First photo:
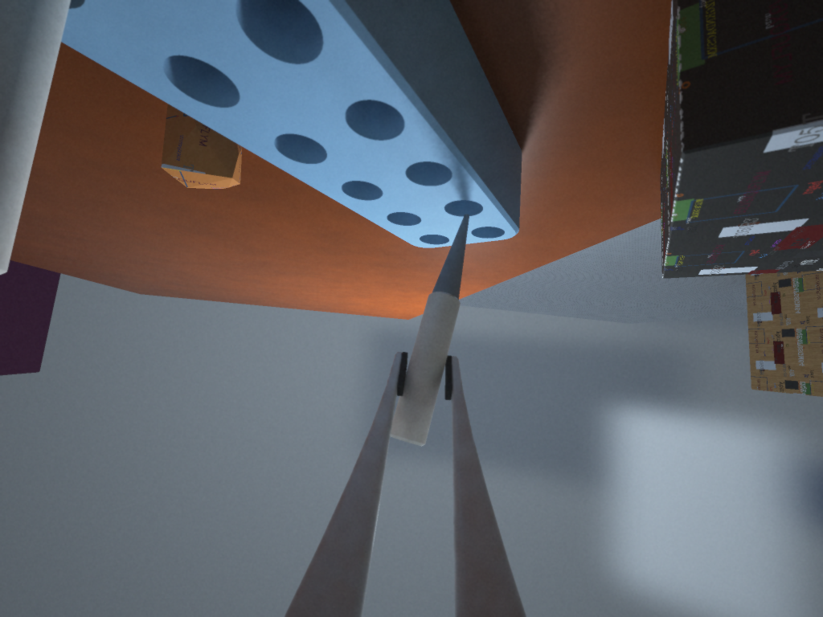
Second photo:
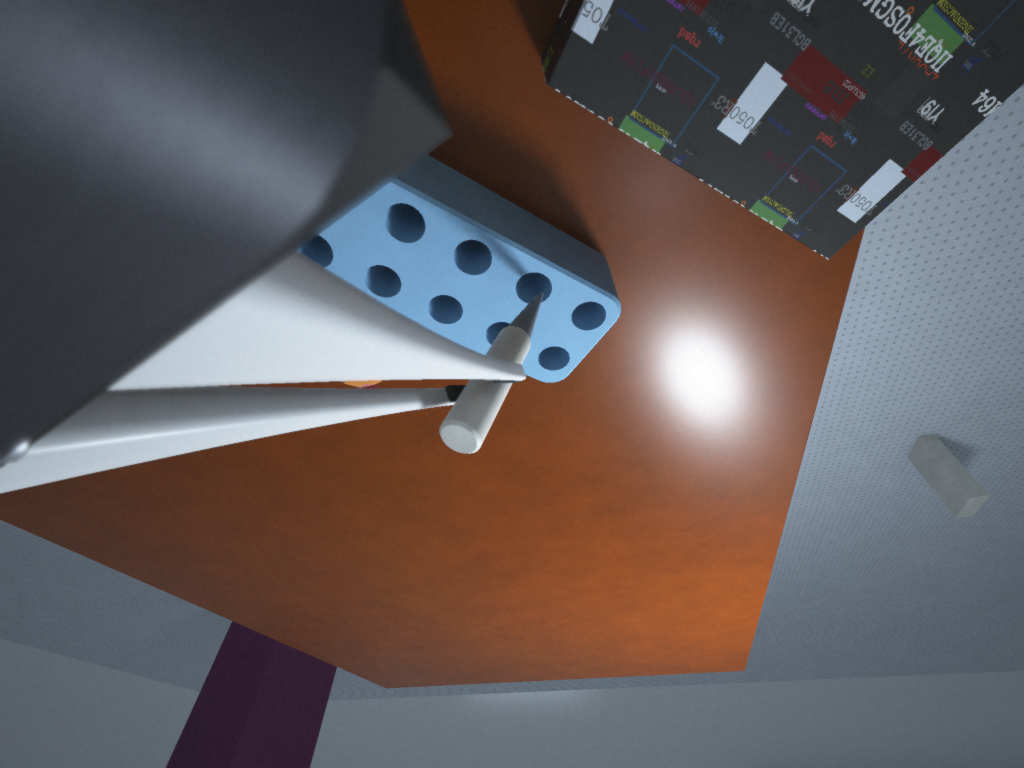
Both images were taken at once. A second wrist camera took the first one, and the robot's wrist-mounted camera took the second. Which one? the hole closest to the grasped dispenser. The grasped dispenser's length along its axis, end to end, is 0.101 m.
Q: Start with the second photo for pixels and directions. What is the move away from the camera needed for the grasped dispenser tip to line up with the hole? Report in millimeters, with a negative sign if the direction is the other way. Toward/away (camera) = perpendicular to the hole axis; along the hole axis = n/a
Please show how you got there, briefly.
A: The second photo: tip at (540, 293), hole at (533, 288)
The first photo: tip at (466, 215), hole at (463, 208)
Let g be the gap along the axis, d the offset away from the second photo's camera, and s the offset to the right in the second photo
s ≈ 3.3 mm
In the second photo it looks 2.6 mm out along the axis: 0.52 g + 0.86 d - 0.01 s = 2.6
In the first photo it looks 3.0 mm out along the axis: 0.91 g + 0.35 d + 0.21 s = 3.0
Solving: g = 1.8 mm, d = 2.0 mm
=> -2.0
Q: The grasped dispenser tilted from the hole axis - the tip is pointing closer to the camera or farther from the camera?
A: farther
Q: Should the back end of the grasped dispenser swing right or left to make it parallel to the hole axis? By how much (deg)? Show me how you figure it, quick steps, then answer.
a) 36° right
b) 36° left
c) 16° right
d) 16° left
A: Tip at (540, 293)
50 mm back along its center line: (509, 349)
If it were straight, that would be at (544, 362)
The difference has a component of 34.3 px left
At about 2.54 px/mm, that's 34.3 / 2.54 = 13.5 mm
Its back end leans asin(13.5 / 50) = 16° that way, so its tip points right
=> c
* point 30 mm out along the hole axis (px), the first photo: (459, 273)
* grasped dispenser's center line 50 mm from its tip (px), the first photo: (440, 313)
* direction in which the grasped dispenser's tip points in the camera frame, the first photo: [0.27, -0.90, 0.33]
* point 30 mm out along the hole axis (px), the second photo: (535, 325)
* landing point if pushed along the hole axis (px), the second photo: (540, 292)
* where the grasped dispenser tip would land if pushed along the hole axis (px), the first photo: (467, 212)
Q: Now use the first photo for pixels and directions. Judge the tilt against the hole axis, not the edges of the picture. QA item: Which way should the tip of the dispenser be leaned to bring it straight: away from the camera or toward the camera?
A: The tip should be leaned 14° toward the camera.
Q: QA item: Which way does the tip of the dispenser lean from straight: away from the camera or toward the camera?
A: The tip leans 14° away from the camera.
